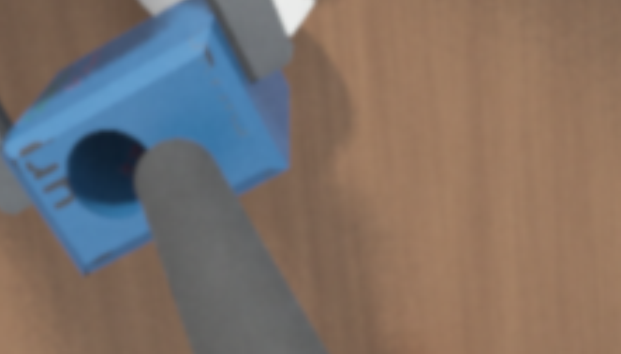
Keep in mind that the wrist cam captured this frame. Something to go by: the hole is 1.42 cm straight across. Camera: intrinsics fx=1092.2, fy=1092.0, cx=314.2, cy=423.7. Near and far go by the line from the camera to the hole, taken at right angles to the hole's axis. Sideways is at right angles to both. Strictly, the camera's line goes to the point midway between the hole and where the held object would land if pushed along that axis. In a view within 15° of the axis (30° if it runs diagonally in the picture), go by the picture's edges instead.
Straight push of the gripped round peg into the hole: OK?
Not yet. Swing the gripped round peg's rear end 12° to the left and 6° away from the viewer, pivoting on its tip. Shift the gripped round peg 9 mm to the left and 5 mm away from the viewer. Then push it straight in.
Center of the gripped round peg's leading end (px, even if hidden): (176, 178)
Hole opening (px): (111, 174)
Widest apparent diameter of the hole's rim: 96 px
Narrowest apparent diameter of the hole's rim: 87 px
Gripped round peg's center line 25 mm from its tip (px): (203, 237)
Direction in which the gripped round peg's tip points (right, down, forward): [-0.24, -0.49, 0.84]
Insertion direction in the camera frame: [-0.02, -0.51, 0.86]
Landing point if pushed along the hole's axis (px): (180, 166)
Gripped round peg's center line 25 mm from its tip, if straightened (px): (159, 239)
